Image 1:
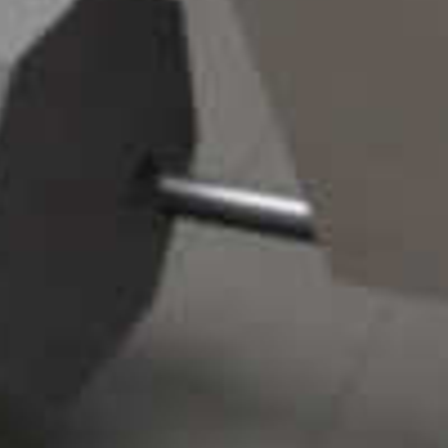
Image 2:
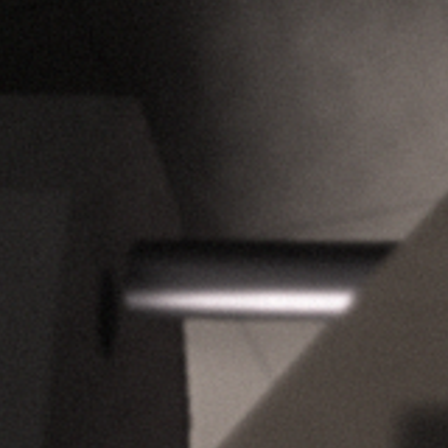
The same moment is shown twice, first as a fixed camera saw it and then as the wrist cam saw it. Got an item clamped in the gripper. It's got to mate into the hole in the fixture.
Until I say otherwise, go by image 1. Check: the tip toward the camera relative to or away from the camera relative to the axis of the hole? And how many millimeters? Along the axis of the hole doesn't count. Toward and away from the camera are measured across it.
2.4 mm away
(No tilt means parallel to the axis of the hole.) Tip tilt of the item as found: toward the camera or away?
As found, the tip is tilted 3° toward the camera.
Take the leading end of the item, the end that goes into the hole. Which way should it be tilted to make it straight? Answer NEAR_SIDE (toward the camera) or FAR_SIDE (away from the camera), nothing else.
FAR_SIDE
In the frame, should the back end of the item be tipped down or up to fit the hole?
down
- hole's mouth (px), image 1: [143, 184]
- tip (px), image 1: [167, 194]
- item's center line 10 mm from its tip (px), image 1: [246, 208]
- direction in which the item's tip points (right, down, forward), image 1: [-0.84, -0.07, 0.54]
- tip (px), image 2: [137, 278]
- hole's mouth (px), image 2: [108, 311]
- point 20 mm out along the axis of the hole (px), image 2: [399, 318]
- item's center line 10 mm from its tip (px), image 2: [280, 280]
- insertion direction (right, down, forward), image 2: [-0.99, -0.02, -0.11]
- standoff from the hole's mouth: 2.2 mm
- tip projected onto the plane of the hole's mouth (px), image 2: [106, 278]
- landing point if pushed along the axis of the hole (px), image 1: [151, 189]
